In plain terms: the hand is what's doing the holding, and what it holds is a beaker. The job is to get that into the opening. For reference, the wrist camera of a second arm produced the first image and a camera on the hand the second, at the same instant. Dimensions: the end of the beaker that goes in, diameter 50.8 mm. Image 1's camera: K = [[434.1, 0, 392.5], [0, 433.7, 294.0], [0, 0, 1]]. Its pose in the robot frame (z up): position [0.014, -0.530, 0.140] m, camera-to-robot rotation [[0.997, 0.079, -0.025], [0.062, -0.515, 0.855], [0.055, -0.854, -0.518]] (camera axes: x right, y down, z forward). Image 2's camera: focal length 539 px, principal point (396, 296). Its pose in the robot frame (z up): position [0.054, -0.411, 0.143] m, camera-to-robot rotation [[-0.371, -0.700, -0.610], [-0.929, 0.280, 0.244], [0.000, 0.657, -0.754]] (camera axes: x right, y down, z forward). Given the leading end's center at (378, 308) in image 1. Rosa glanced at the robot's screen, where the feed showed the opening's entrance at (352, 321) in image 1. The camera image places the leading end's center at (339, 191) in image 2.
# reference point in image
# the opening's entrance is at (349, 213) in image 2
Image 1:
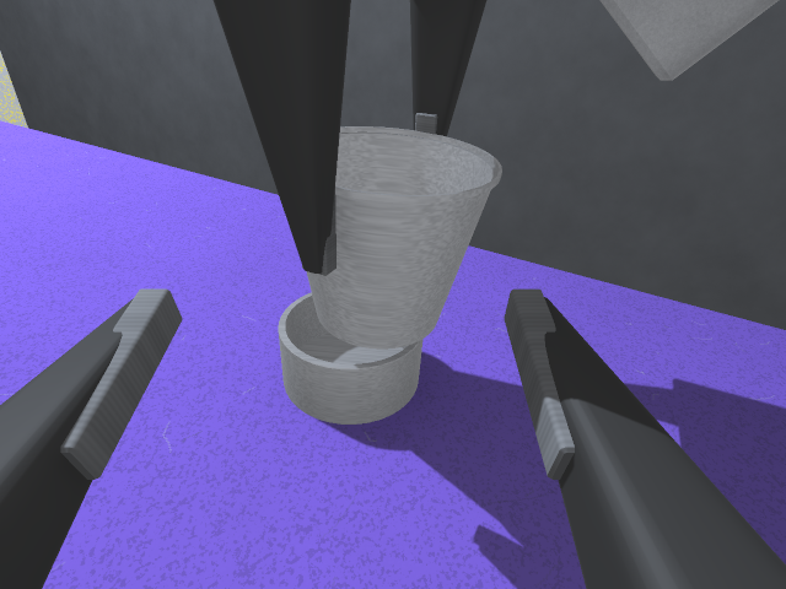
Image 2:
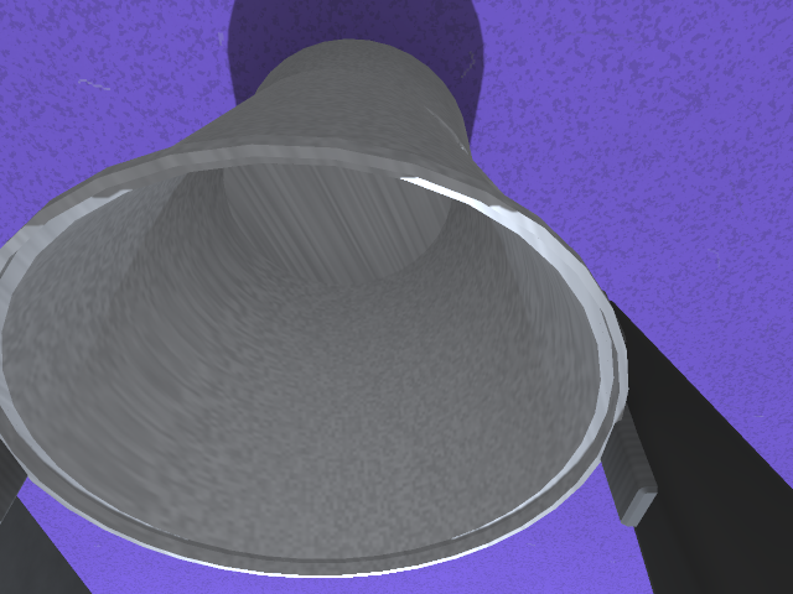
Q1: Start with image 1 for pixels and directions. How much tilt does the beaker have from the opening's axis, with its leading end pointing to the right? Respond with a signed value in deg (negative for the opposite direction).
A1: -1
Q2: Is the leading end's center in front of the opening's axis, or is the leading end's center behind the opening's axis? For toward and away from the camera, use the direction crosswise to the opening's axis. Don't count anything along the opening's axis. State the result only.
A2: in front
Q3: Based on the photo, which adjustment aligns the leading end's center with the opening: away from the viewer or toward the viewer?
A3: away
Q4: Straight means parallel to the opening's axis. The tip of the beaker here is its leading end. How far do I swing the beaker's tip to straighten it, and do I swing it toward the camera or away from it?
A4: 3°, toward the camera
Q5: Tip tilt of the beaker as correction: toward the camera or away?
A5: As correction, the tip should be tilted 3° toward the camera.
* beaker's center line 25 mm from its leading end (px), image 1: (381, 256)
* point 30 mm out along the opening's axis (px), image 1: (352, 260)
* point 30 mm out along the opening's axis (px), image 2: (340, 293)
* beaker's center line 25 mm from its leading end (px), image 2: (332, 256)
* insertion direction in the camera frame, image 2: [0.00, -0.66, 0.75]
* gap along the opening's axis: 9.8 mm
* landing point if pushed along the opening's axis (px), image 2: (343, 169)
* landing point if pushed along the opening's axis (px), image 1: (377, 327)
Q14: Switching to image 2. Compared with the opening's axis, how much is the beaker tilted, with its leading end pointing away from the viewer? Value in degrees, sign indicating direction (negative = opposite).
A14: 3
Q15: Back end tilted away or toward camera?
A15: toward
